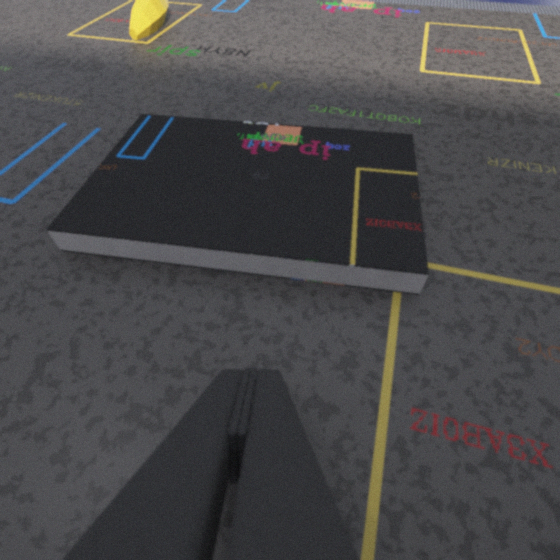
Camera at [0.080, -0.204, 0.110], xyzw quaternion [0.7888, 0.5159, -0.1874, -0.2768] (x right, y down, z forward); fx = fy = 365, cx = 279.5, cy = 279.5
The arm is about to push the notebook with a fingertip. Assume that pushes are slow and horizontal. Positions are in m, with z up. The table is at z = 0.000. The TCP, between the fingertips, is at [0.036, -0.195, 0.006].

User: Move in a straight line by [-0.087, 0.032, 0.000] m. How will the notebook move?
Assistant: It slides along with almost no turn.
